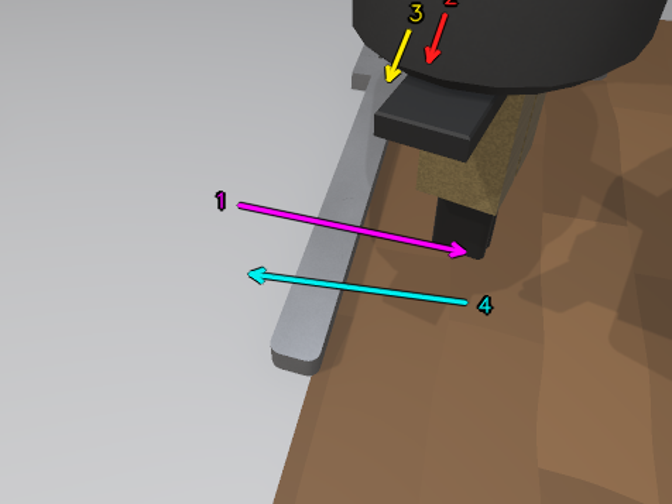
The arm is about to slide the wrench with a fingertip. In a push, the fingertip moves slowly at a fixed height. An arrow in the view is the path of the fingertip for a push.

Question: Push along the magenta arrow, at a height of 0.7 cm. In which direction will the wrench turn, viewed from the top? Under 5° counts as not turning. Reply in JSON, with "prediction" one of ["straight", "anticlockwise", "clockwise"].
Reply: {"prediction": "anticlockwise"}
